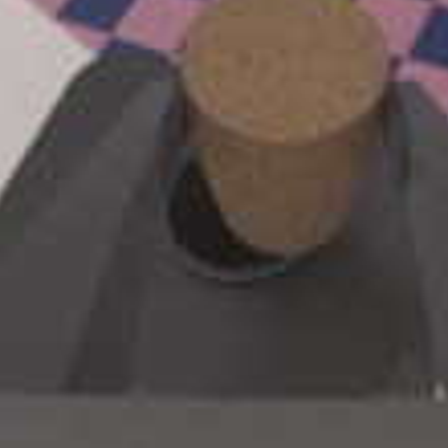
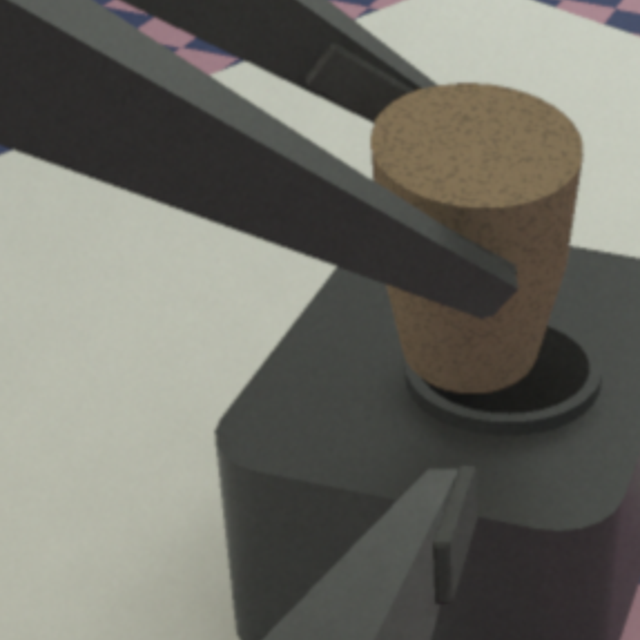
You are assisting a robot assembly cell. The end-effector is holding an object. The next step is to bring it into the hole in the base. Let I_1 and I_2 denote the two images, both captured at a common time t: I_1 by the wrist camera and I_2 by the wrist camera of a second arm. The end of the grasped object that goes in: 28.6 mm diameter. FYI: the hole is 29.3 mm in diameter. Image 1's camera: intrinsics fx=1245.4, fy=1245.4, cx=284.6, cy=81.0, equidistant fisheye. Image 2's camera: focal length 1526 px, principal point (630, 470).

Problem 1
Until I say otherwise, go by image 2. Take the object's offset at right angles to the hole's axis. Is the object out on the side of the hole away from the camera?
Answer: No

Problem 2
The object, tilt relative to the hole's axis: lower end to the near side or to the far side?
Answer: far side

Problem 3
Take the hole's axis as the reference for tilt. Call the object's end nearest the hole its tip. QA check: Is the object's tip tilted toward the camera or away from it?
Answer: The tip is tilted 9° away from the camera.
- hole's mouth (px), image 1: (244, 199)
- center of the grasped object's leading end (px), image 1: (285, 199)
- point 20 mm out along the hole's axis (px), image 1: (222, 137)
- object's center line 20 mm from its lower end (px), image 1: (285, 132)
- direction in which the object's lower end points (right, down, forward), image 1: [0.00, 0.61, 0.79]
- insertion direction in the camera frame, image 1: [0.16, 0.60, 0.78]
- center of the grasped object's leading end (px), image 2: (470, 346)
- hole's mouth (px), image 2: (504, 363)
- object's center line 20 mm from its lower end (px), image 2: (473, 248)
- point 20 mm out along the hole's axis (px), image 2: (507, 261)
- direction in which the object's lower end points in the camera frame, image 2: [-0.10, 0.68, 0.72]
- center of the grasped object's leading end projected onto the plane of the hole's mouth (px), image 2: (469, 396)
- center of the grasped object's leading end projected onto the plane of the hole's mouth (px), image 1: (293, 228)
